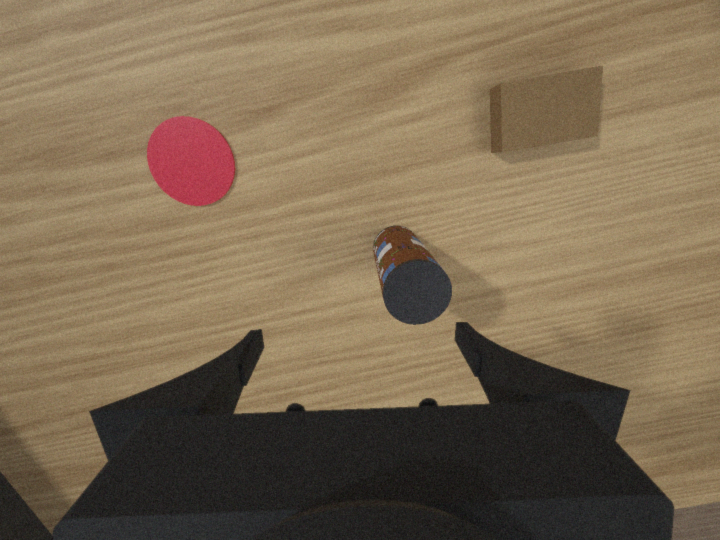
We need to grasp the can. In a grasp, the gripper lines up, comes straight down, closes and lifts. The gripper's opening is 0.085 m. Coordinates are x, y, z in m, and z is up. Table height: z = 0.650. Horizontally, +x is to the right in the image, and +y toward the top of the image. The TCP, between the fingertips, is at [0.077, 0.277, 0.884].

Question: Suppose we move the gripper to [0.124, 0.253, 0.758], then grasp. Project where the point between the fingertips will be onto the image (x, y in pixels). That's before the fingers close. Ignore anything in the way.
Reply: [411, 282]

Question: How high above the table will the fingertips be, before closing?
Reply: 0.108 m

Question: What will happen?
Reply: It's held firmly, and lifts cleanly.
